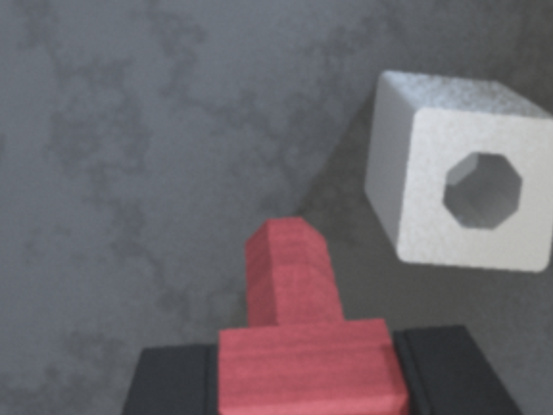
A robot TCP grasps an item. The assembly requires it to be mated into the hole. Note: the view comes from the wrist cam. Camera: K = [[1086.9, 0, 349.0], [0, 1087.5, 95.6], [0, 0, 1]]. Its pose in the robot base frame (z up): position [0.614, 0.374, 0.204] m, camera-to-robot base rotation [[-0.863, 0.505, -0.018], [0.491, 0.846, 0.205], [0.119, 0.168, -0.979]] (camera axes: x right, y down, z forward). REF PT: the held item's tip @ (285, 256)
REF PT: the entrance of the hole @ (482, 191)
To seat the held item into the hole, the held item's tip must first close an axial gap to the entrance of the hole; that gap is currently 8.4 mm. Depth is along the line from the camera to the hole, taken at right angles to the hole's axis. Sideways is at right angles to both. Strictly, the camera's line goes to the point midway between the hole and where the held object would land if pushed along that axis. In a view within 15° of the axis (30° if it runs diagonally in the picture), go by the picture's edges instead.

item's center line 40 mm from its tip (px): (303, 386)
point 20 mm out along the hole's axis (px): (516, 227)
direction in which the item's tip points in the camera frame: [-0.11, -0.23, 0.97]
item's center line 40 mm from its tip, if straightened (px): (306, 365)
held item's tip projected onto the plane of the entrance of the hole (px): (282, 239)

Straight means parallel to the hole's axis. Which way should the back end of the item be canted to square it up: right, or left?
It should be canted right.

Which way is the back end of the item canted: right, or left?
It's canted left.

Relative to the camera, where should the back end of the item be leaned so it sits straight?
Toward the camera

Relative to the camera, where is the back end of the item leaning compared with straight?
Away from the camera

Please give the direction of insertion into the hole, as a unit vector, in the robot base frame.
[0.00, 0.00, -1.00]

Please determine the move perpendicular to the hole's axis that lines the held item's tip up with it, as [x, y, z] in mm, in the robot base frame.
[-31.3, 10.0, 0.0]

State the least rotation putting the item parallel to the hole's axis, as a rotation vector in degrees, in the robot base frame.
[3, -2, 0]
